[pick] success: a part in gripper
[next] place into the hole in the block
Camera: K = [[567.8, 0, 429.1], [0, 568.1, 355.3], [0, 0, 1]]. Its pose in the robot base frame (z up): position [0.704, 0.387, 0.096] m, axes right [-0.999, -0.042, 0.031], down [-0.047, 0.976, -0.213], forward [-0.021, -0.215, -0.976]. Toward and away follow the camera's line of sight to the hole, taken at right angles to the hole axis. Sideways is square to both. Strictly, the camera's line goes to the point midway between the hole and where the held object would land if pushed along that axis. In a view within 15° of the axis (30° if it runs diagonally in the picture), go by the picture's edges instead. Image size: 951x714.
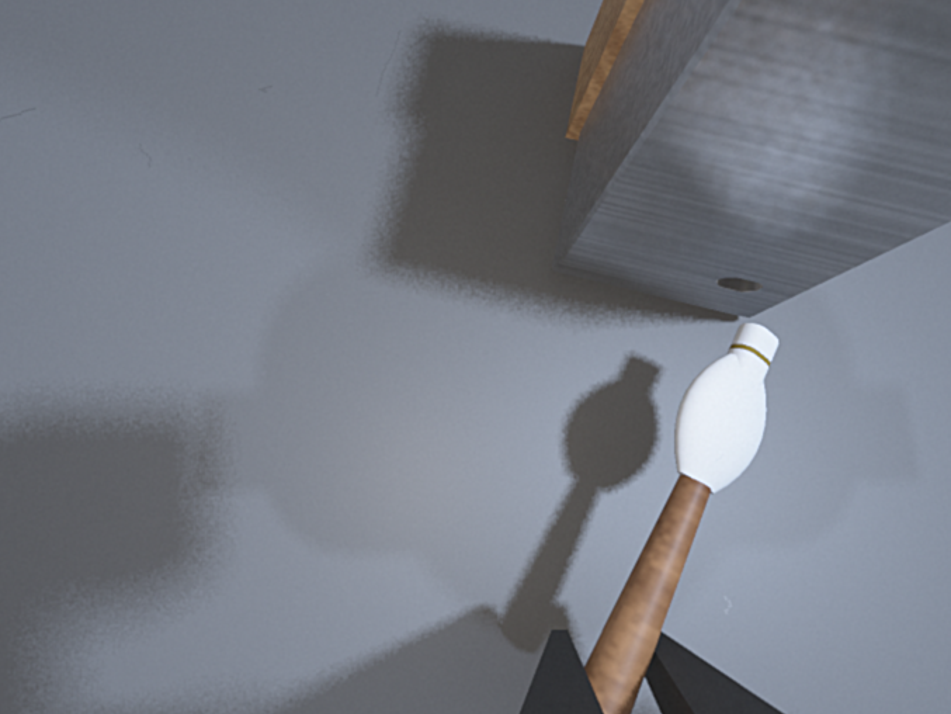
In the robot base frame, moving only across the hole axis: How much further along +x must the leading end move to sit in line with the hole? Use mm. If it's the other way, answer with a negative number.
+0.9
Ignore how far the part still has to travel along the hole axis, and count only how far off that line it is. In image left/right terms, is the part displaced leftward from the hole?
No
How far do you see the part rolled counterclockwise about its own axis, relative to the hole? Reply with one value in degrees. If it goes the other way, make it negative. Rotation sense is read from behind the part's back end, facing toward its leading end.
-22.3
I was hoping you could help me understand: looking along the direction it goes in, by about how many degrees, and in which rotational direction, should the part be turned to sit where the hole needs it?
22.3° counterclockwise
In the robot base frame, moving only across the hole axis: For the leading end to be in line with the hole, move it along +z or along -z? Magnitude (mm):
-z, 5.4 mm
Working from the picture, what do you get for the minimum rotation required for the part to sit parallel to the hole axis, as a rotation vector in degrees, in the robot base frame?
[0, 0, 15]
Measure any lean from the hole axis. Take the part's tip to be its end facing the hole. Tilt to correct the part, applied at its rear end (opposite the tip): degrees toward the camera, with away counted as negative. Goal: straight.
-7.2°
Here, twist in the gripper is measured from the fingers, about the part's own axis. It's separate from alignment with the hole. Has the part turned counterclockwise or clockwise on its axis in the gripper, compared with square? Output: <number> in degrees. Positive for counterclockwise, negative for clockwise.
-22.2
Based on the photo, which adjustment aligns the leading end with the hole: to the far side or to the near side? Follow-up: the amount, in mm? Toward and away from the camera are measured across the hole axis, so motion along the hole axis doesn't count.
far side, 4.4 mm
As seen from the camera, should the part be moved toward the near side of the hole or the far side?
far
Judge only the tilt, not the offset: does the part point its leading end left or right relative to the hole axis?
right
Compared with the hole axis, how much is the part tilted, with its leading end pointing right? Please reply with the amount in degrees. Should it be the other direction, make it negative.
+13.2
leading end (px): (759, 333)
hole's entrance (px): (739, 285)
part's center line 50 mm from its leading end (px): (612, 675)
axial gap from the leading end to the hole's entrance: 9.2 mm
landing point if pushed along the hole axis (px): (766, 274)
